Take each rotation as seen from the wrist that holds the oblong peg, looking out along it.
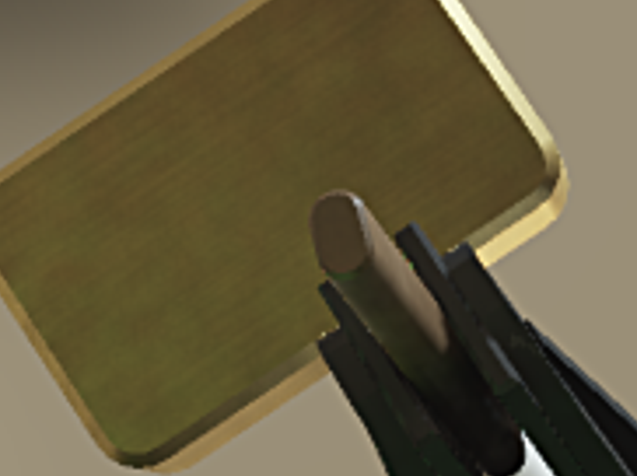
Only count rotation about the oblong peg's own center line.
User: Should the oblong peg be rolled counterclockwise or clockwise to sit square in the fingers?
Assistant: Clockwise
